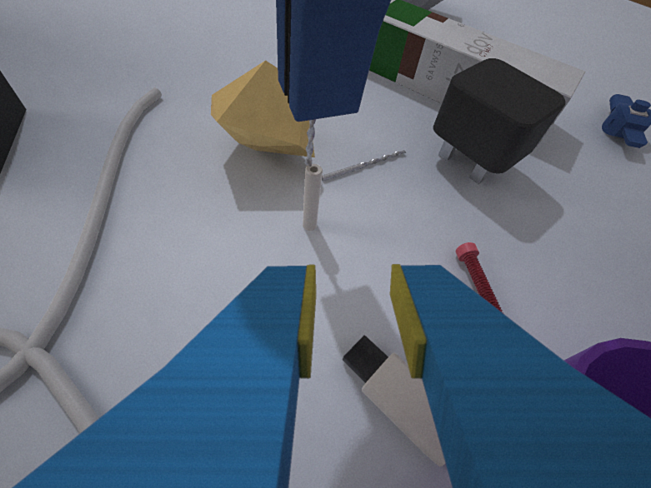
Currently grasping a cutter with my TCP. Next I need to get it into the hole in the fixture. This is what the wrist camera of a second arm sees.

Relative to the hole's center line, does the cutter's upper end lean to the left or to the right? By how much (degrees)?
1° right
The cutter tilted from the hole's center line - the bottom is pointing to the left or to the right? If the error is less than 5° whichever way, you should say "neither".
neither
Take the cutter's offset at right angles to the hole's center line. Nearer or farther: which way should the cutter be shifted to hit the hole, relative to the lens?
Nearer
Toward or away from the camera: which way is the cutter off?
Away from the camera
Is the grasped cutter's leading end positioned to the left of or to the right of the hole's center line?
Left
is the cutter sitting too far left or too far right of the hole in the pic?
too far left
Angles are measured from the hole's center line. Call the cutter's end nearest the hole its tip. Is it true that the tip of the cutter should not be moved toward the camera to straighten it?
No
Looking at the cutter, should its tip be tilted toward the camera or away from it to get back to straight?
toward
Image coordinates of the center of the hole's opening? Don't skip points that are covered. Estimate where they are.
(314, 169)
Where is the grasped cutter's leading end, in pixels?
(308, 164)
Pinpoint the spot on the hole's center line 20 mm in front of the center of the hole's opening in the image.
(317, 128)
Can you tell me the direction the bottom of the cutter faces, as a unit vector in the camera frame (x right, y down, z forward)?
[-0.10, 0.53, 0.84]
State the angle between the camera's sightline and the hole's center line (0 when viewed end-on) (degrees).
45
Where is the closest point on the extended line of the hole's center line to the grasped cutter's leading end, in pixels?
(314, 168)
